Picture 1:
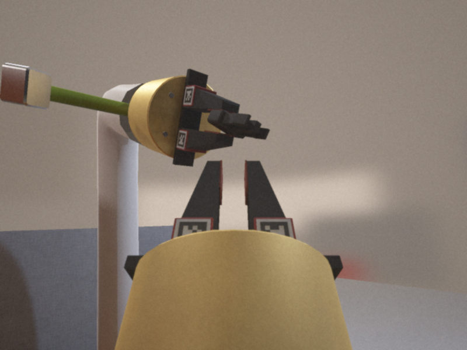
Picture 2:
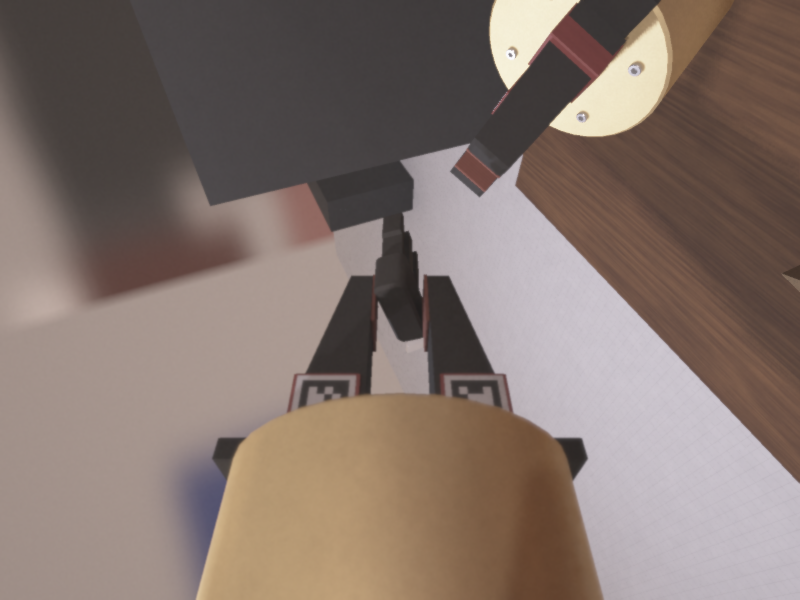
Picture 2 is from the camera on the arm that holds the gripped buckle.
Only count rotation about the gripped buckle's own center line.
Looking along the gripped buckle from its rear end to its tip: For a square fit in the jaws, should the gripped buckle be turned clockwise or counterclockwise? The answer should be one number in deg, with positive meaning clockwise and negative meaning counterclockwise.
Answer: 17

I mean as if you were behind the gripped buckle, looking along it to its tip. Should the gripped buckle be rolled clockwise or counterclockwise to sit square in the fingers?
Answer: Clockwise

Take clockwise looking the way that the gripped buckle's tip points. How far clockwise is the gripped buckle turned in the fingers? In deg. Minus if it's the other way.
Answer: -17
